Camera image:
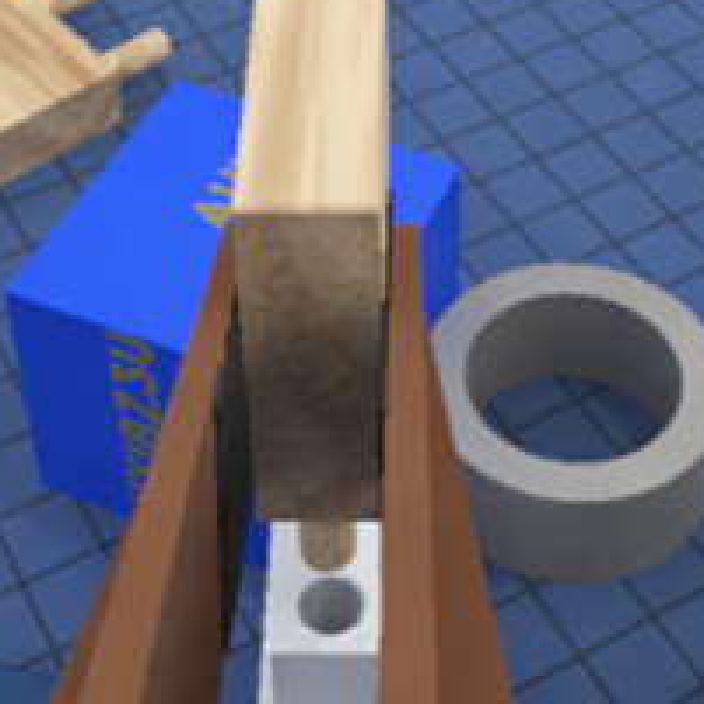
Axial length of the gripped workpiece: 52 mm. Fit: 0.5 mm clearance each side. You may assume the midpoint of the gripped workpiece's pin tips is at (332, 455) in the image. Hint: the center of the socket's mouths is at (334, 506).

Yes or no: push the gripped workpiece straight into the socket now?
Yes. It's lined up and straight, so push it straight in.
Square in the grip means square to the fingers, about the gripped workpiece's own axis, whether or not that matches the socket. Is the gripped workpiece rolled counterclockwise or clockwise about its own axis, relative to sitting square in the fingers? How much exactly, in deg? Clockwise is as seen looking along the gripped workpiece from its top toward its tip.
0 degrees
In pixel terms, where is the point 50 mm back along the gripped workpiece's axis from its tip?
(316, 70)
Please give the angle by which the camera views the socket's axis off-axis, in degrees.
37 degrees
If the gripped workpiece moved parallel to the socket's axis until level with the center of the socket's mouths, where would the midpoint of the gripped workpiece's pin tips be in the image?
(334, 506)
